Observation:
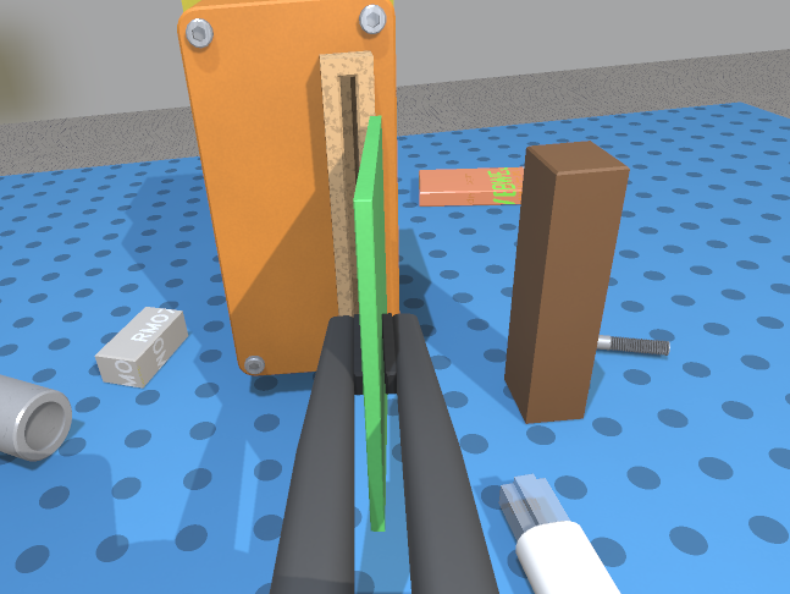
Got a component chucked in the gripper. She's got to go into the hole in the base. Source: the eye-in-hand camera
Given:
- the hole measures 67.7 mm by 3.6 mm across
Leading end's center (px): [380, 247]
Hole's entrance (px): [354, 212]
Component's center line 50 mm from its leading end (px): [374, 347]
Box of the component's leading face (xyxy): [369, 116, 388, 355]
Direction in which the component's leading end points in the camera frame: [0.09, -0.46, 0.88]
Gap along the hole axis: 6 mm
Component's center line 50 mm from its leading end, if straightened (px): [406, 361]
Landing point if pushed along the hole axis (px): [377, 237]
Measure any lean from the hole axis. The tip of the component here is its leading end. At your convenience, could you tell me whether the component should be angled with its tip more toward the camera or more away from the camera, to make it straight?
Toward
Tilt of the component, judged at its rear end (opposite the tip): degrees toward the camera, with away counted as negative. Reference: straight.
5°
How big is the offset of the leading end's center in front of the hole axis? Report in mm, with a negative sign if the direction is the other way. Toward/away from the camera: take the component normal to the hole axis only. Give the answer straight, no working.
-9
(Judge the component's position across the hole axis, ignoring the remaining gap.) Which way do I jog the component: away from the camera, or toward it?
toward
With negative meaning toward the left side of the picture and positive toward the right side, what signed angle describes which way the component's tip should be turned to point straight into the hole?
-6°
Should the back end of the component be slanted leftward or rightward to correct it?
It should be slanted rightward.
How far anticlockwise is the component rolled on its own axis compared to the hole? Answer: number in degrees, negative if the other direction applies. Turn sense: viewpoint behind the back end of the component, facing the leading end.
0
